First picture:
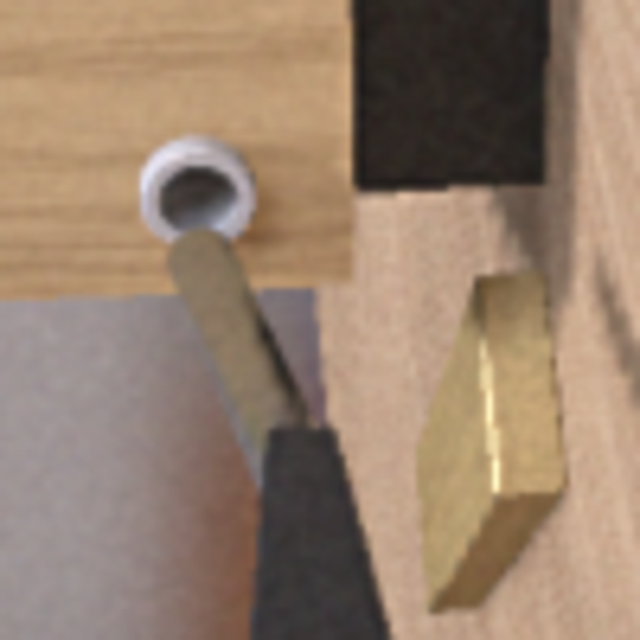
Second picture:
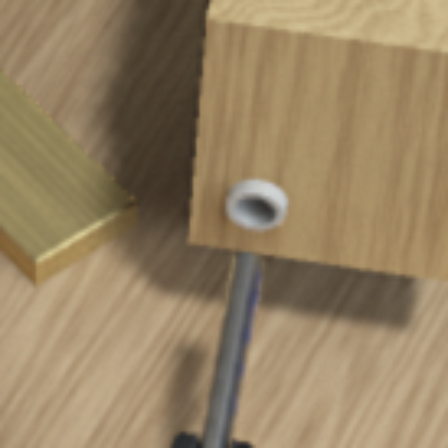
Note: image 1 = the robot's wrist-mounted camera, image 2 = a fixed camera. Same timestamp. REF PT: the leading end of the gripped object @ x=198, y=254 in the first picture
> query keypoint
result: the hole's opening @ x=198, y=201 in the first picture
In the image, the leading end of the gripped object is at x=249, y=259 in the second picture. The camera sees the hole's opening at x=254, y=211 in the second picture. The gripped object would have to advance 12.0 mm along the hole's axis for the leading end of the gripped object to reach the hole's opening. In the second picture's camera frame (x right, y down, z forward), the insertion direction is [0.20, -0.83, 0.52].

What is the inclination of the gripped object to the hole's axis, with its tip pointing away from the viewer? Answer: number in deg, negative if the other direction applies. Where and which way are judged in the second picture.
-11
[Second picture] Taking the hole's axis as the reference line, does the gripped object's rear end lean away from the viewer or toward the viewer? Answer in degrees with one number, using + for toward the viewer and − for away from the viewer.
-11
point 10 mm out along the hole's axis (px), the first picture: x=200, y=251
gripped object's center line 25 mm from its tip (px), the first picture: x=261, y=396
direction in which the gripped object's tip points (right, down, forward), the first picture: [-0.24, -0.32, 0.92]
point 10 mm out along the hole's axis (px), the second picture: x=247, y=251
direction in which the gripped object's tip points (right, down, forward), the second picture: [0.20, -0.92, 0.35]
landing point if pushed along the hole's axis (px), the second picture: x=258, y=211
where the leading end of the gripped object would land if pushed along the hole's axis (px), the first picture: x=196, y=195
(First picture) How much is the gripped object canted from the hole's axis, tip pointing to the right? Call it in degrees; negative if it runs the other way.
-11
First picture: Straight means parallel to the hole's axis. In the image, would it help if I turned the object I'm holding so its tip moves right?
Yes
